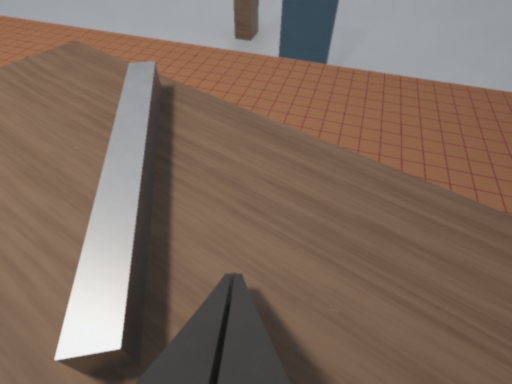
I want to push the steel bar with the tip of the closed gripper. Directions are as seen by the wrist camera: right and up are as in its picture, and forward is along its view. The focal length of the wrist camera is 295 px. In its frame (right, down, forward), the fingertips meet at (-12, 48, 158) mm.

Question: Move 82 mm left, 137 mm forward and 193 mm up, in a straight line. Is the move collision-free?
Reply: Yes

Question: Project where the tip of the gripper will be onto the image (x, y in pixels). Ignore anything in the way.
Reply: (162, 46)

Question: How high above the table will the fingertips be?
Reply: 37 mm

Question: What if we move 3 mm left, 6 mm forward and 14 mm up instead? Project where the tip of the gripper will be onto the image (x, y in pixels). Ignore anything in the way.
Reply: (229, 253)
